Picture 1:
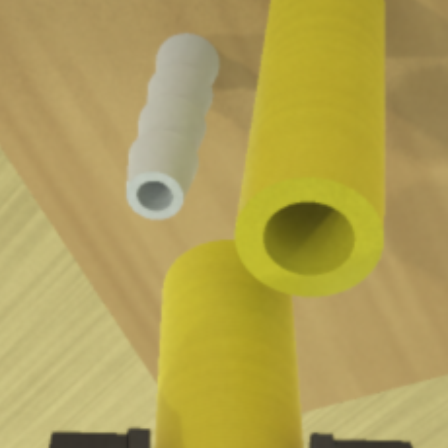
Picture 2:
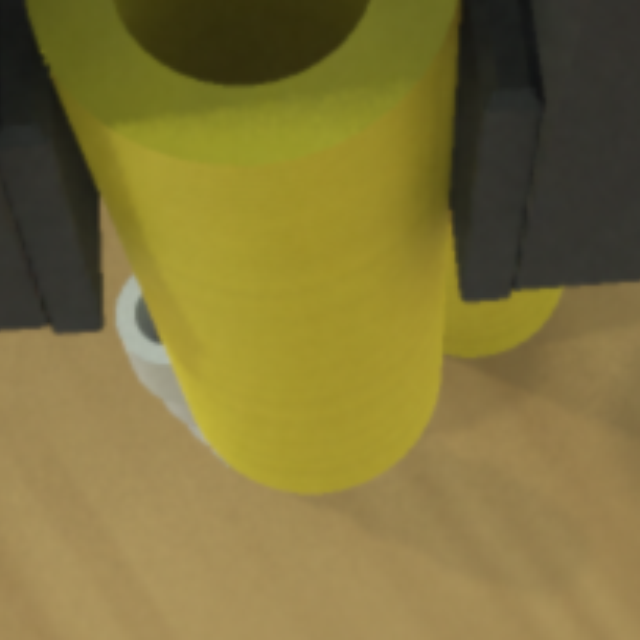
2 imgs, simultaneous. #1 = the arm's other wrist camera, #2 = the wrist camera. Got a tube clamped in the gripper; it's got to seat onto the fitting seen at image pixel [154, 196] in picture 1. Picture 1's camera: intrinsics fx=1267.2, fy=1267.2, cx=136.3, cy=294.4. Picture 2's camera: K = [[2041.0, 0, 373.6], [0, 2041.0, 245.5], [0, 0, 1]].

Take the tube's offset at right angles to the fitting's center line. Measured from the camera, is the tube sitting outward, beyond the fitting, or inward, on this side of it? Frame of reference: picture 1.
Outward

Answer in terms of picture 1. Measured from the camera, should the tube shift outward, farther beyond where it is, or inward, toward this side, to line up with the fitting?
Inward

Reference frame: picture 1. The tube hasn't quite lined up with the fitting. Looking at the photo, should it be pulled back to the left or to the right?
It should be pulled back to the left.

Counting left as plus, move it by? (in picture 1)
9 mm

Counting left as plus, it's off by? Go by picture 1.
-9 mm

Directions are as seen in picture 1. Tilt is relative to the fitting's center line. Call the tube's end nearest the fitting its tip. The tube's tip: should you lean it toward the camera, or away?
toward

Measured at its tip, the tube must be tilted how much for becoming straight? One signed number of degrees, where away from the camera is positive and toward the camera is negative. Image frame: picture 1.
-2°

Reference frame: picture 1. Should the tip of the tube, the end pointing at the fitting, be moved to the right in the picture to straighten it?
Yes

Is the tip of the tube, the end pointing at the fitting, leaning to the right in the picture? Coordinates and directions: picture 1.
No

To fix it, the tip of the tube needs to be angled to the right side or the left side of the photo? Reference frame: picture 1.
It needs to be angled to the right side.
